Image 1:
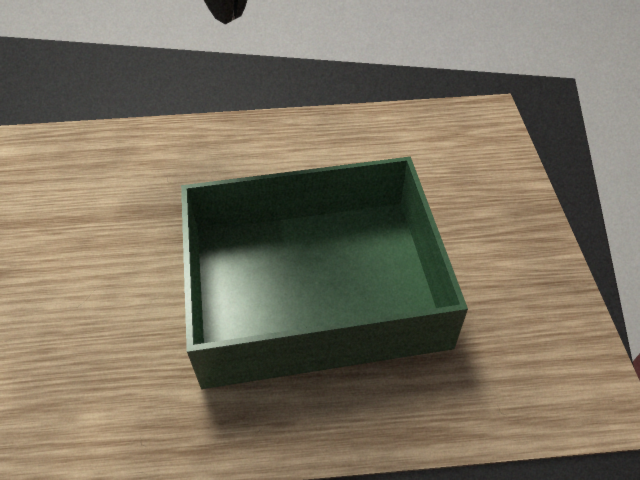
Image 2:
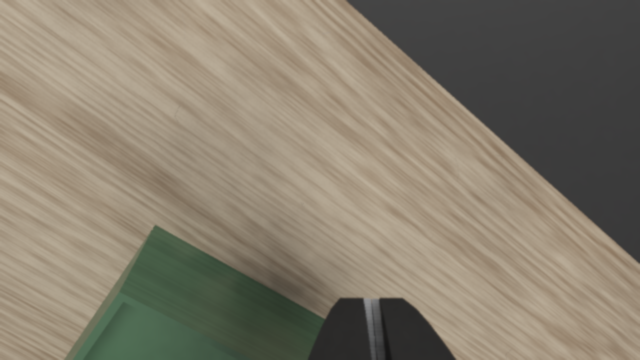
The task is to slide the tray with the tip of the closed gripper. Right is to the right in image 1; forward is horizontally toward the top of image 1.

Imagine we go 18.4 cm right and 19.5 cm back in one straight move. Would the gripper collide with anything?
No
